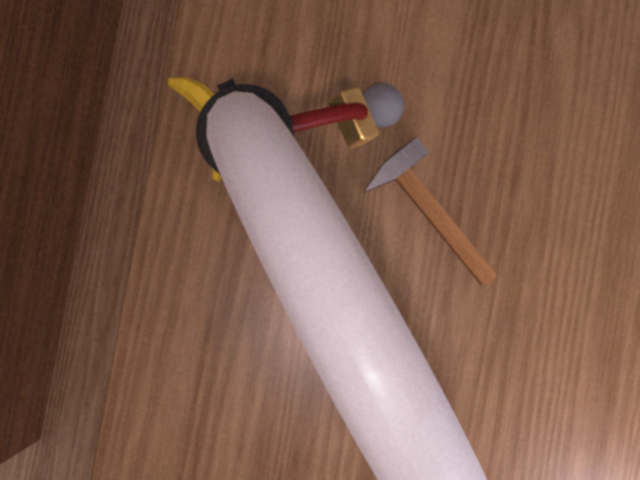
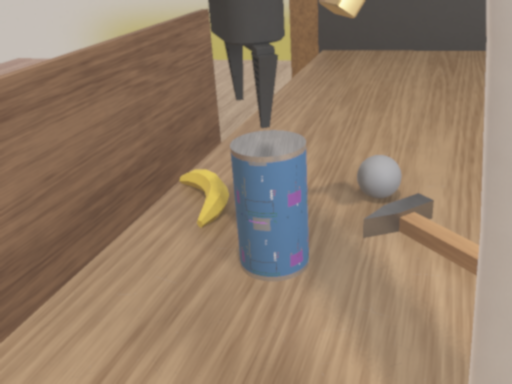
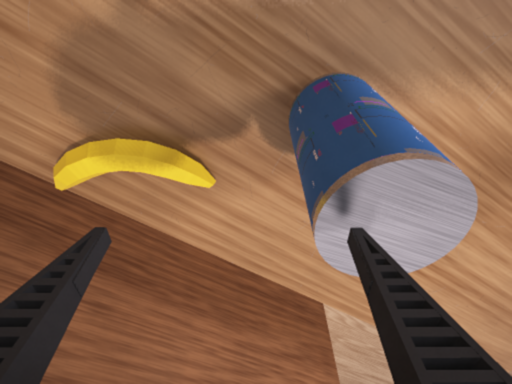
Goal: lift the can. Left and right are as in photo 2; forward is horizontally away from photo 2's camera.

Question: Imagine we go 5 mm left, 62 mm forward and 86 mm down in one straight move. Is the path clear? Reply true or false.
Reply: false
